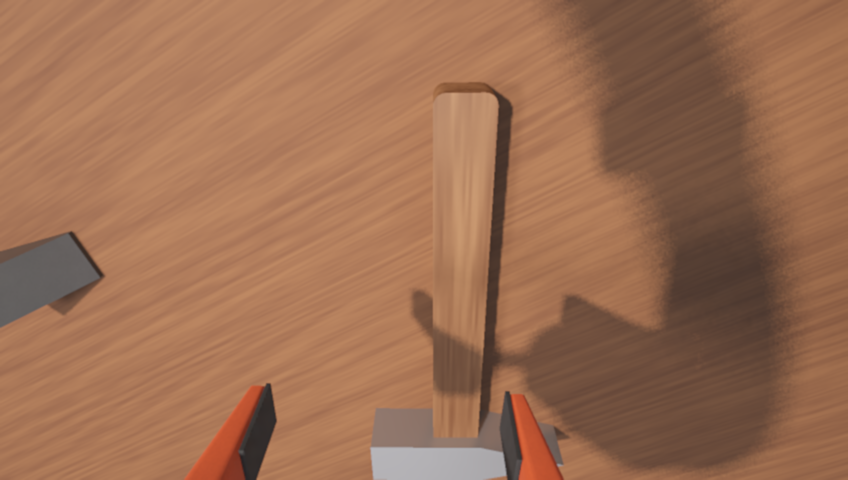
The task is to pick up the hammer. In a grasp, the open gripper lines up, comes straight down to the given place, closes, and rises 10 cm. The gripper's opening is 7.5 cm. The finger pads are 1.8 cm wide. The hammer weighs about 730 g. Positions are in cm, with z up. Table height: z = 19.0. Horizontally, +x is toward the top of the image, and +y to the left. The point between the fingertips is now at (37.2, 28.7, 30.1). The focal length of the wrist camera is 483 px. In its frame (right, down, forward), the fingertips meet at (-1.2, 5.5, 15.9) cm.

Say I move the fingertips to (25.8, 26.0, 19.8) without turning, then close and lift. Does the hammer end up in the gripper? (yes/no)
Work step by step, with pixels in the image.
Open fingertips: (390, 405) and (509, 409)
Their height above the table: 0.8 cm
Way in: clear.
The fingers overlap it by 1.5 cm from their tips.
Width at the pads: 2.7 cm
Once gripped, the pads press on it head-on.
Weight: about 730 g
Center of mass: (448, 429), 1.3 cm horizontally from the middle of where it's gripped
The pads can hold that.
Answer: yes
